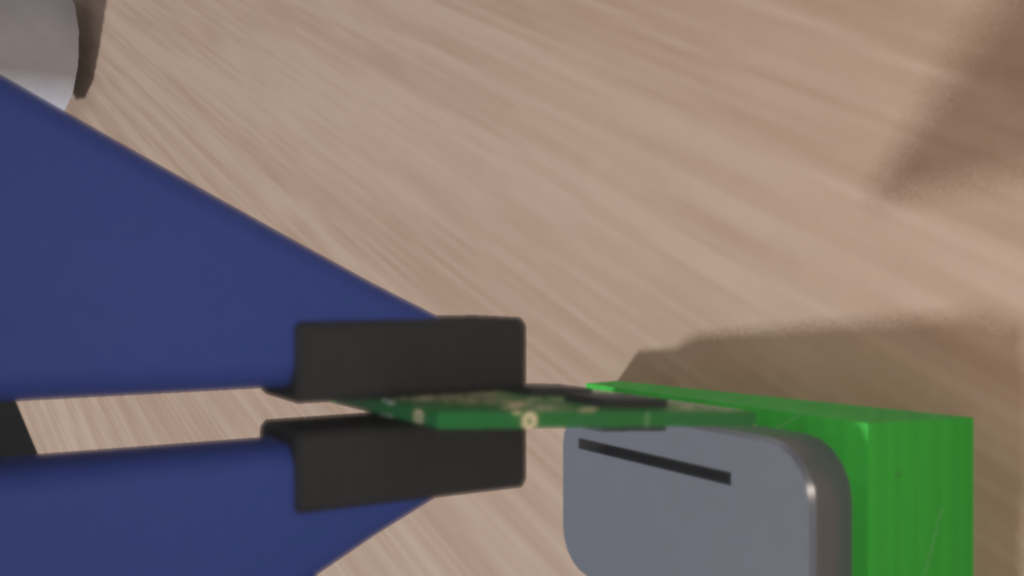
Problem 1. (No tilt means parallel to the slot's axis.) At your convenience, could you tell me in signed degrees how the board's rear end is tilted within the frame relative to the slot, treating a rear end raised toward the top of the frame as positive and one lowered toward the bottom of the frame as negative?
+3°
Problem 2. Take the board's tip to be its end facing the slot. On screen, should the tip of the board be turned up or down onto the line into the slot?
up
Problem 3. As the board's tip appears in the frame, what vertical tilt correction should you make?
Tip tilted up
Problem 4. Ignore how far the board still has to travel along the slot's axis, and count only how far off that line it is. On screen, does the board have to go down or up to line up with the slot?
Down
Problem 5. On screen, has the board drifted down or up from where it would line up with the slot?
Up
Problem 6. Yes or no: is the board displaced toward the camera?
Yes
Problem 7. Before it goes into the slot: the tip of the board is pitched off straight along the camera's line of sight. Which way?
Away from the lens
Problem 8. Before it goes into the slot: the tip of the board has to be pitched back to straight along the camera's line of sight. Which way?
Toward the lens
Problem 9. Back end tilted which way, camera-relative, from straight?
Toward the camera.
